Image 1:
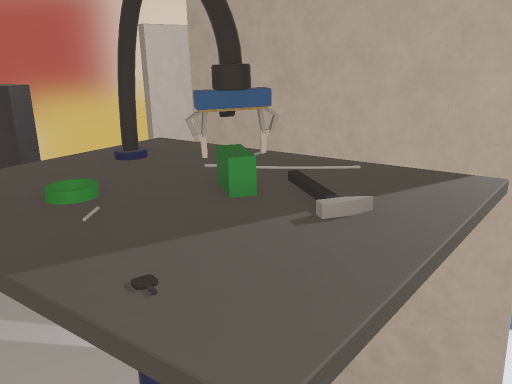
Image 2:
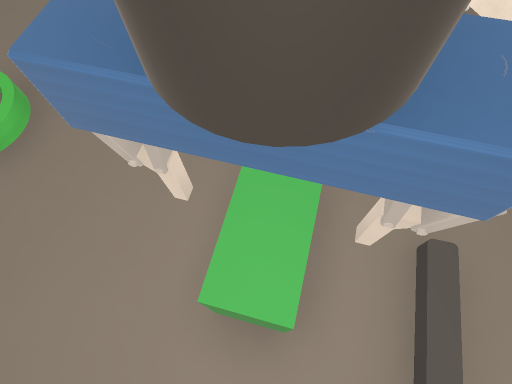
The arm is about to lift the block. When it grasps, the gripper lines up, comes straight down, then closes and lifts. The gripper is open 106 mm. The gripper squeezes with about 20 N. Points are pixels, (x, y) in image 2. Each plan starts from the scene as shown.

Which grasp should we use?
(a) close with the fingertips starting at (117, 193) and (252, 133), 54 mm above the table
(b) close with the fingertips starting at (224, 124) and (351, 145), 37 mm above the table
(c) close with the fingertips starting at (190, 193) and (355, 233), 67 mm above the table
(c)

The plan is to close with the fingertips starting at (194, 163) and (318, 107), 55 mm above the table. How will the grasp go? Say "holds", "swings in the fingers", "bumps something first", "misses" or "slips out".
slips out

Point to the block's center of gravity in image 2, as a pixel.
(271, 225)

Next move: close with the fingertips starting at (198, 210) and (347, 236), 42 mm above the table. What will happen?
It's held firmly, and lifts cleanly.

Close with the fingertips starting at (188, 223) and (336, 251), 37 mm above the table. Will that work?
Yes

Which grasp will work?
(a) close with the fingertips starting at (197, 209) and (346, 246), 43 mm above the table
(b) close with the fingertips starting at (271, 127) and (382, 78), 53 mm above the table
(a)

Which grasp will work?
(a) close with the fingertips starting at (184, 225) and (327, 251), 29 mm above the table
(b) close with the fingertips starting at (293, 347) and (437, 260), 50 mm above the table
(a)

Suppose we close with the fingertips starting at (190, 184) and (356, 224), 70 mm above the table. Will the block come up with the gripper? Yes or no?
Yes
